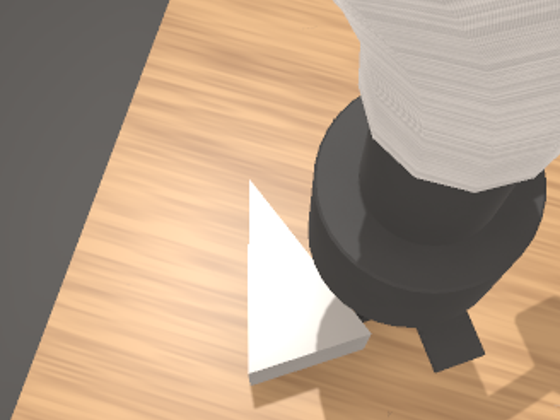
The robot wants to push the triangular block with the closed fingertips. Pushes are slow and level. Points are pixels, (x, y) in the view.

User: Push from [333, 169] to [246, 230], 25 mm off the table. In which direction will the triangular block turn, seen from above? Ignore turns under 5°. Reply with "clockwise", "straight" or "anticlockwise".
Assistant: anticlockwise
